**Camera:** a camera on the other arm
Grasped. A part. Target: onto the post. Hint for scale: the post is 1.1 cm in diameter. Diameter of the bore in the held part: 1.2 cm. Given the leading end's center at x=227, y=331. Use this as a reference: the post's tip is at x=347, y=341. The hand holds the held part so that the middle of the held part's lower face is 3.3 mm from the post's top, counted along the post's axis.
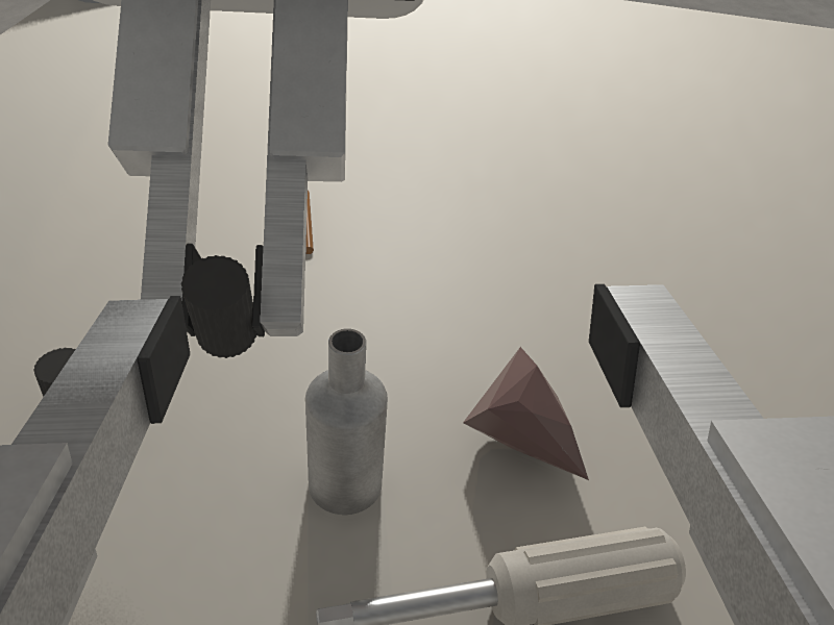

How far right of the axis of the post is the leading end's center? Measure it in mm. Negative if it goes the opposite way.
-34
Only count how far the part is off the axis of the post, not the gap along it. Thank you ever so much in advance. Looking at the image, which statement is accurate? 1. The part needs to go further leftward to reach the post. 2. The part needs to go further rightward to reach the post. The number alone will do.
2
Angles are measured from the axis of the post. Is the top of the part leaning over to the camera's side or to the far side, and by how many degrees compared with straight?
To the camera's side, 15 degrees.
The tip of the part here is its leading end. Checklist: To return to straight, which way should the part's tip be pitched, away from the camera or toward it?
The tip should be pitched 15° toward the camera.
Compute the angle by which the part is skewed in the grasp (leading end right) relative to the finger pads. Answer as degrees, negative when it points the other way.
0
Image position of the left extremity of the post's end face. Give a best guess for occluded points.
x=328, y=342
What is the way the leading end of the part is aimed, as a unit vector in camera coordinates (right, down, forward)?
[-0.08, 0.53, 0.84]
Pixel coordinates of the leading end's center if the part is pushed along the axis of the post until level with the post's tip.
x=228, y=340
